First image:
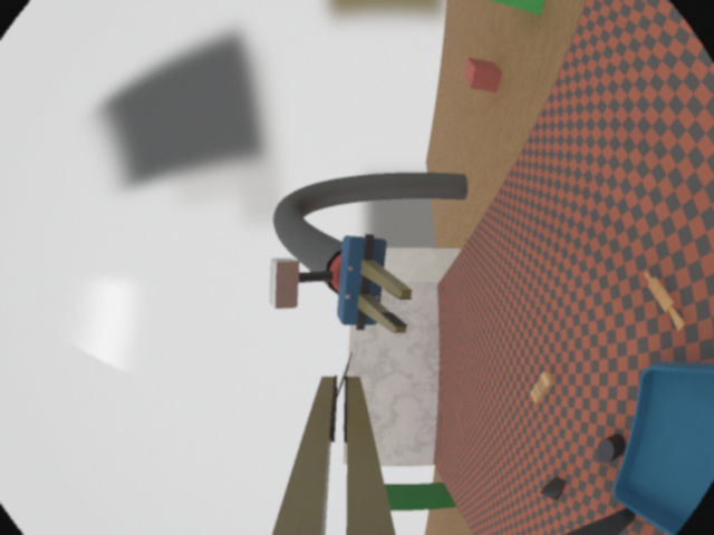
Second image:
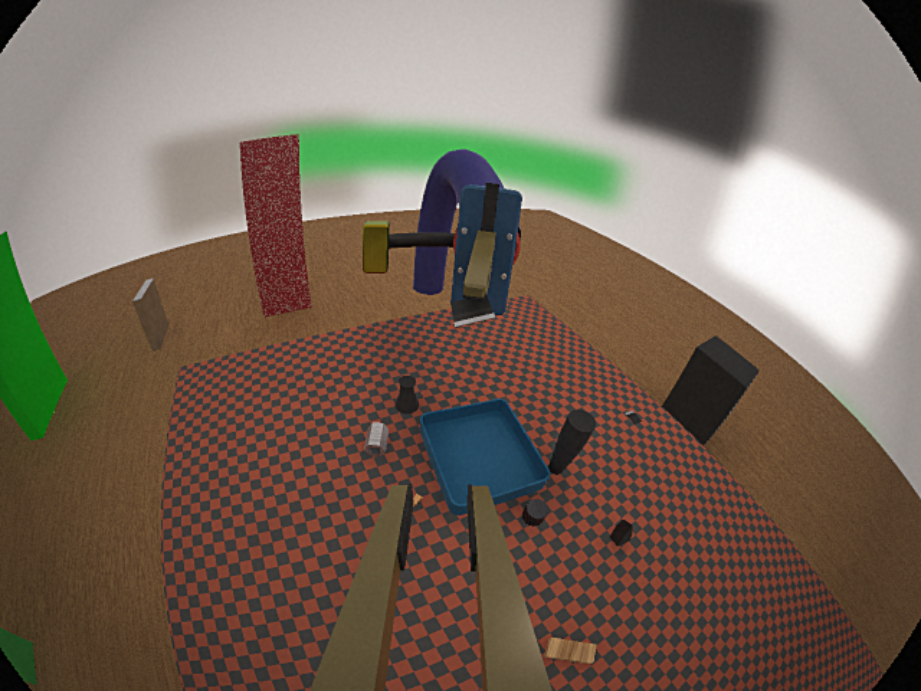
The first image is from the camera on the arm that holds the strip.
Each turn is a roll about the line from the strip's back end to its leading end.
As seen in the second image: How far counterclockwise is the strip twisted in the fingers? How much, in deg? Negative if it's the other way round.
18

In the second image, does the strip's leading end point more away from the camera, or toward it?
toward

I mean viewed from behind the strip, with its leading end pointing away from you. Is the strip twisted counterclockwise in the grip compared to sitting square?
no

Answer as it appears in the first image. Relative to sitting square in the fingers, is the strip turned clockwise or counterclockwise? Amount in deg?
clockwise, 18°
